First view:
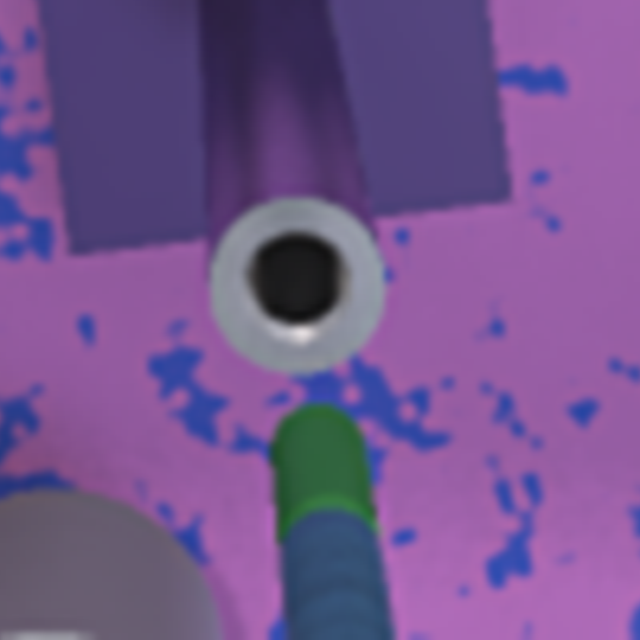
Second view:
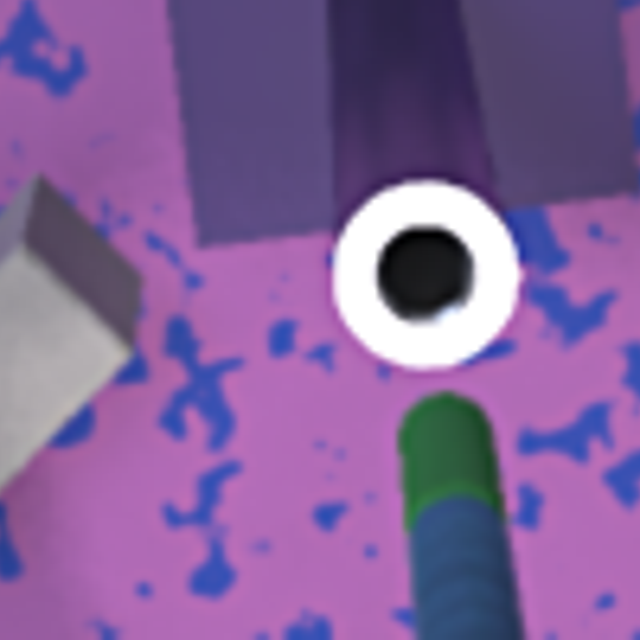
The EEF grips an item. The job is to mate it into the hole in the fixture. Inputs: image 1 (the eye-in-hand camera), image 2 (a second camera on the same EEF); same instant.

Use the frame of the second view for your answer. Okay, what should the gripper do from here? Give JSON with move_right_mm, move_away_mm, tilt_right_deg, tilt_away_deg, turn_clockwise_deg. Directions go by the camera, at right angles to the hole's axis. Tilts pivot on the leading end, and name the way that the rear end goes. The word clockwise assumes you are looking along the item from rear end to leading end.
{"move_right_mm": 0.0, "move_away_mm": 0.0, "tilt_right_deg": 0, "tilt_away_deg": 0, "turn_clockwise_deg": 0}
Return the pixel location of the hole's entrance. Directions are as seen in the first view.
(297, 285)
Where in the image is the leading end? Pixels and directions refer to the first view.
(316, 440)
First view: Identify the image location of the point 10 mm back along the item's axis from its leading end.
(331, 560)
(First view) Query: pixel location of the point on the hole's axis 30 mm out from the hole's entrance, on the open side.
(337, 614)
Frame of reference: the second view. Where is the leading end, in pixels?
(444, 429)
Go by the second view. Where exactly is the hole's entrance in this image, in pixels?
(425, 275)
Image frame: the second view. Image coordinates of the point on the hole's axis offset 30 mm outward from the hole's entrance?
(466, 600)
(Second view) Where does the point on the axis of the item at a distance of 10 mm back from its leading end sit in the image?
(459, 547)
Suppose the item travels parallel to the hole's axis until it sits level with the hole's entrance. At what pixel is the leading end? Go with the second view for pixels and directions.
(425, 275)
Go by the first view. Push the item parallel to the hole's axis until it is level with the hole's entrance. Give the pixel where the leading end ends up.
(297, 285)
